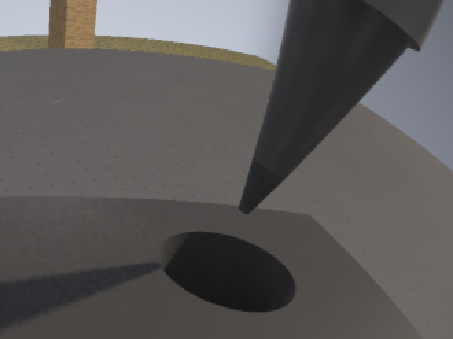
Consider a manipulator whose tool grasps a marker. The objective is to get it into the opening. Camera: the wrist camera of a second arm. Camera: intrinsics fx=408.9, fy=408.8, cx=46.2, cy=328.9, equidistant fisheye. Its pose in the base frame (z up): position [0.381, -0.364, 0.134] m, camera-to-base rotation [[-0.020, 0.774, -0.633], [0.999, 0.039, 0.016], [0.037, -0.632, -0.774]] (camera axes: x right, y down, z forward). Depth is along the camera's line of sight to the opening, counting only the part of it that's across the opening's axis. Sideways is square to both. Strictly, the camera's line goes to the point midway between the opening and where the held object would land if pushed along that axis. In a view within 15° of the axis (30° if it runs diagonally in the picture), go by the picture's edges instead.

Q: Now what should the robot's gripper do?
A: Tilt the marker's back end 16° left and 5° to the far side, pivoting on its leading end. Move the marker 2 mm to the near side. Then push it straight in.

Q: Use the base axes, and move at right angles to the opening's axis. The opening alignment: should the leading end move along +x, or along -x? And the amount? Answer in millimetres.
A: +x, 2 mm

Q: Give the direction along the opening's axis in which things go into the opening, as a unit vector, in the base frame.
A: [0.17, 0.04, -0.98]

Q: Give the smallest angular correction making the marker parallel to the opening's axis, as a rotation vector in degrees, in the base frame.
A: [12, -12, 2]

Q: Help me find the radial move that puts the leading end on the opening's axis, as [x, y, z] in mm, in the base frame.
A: [2.0, -1.2, 0.3]

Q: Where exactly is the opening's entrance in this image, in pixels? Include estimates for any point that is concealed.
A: (228, 266)

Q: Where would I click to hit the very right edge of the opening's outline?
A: (295, 289)

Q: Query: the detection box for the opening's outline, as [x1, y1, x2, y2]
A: [157, 231, 295, 311]

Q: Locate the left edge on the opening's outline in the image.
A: (160, 245)

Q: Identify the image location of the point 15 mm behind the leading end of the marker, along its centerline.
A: (308, 96)

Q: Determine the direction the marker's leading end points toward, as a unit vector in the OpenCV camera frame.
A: [-0.20, 0.59, 0.78]

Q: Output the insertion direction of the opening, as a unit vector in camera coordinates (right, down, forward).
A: [0.00, 0.75, 0.66]

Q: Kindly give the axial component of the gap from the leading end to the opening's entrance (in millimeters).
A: 6 mm

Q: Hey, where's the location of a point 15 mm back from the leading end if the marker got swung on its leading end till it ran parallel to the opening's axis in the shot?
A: (270, 79)

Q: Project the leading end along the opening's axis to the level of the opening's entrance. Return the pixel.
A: (231, 257)
